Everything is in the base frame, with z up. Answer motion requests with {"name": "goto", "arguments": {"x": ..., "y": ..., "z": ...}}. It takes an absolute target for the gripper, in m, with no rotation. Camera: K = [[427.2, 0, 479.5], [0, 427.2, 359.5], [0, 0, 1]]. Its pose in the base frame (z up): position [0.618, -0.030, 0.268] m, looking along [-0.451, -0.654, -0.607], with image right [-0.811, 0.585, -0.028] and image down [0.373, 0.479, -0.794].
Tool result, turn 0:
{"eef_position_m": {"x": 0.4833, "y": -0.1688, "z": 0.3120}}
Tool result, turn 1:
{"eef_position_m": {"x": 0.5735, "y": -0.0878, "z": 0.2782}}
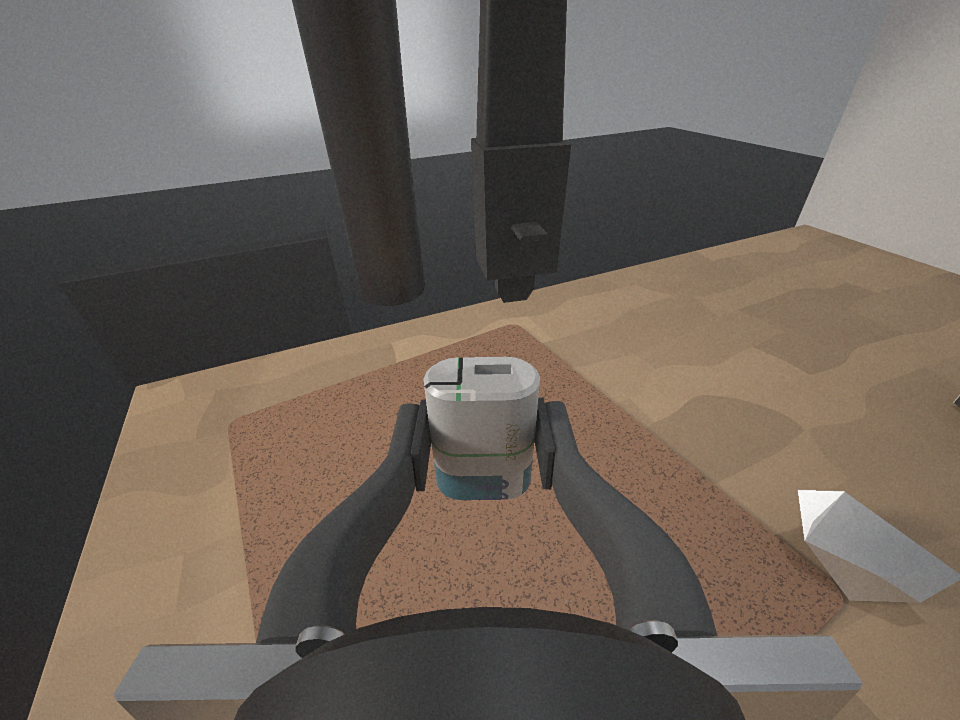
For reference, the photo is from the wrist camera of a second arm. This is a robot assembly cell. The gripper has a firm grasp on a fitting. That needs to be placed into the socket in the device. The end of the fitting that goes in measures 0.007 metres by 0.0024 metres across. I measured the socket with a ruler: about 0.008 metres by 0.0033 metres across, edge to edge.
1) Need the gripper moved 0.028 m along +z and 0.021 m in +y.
{"name": "goto", "arguments": {"x": 0.5735, "y": -0.0668, "z": 0.3062}}

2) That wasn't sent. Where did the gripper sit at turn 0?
{"x": 0.4833, "y": -0.1688, "z": 0.3120}
